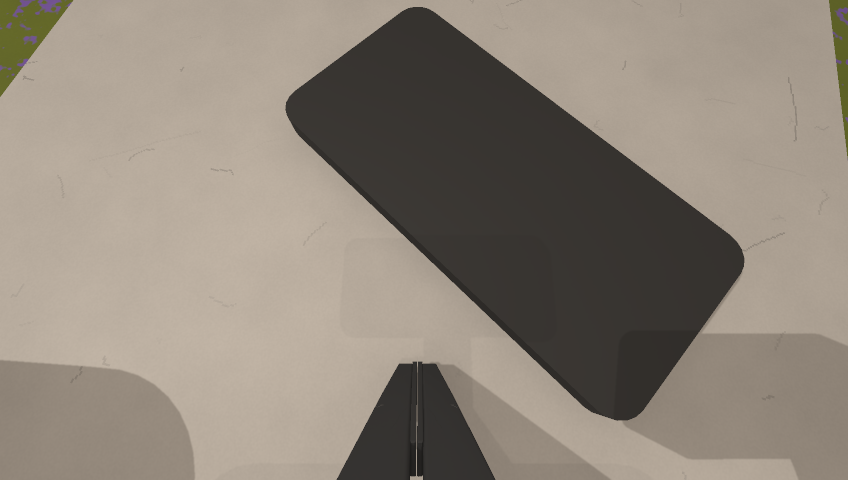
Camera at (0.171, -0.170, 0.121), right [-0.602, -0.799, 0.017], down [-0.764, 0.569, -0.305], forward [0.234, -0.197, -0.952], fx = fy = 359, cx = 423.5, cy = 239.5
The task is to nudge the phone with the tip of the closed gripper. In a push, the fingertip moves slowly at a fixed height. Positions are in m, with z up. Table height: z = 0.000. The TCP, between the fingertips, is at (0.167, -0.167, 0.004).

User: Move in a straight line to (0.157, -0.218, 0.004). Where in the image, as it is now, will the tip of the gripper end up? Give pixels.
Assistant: (560, 300)

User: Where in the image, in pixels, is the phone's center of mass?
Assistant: (498, 181)

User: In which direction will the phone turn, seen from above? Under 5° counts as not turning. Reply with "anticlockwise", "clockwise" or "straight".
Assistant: anticlockwise

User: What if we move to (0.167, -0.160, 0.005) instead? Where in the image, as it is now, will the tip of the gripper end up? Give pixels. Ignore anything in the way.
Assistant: (399, 390)

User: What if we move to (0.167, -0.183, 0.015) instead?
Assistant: (462, 339)
